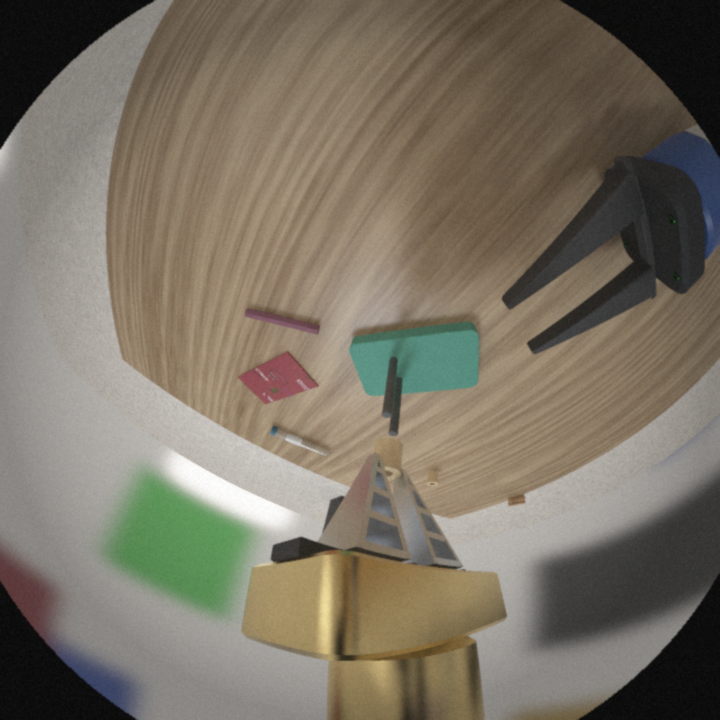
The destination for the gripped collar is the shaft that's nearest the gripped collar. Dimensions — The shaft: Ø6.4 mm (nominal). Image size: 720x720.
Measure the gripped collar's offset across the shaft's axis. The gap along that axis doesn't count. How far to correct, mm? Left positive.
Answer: 3.0 mm

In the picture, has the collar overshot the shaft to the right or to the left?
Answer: It has overshot to the right.

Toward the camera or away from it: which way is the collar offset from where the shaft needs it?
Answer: Toward

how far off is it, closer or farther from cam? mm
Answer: closer, 1.7 mm
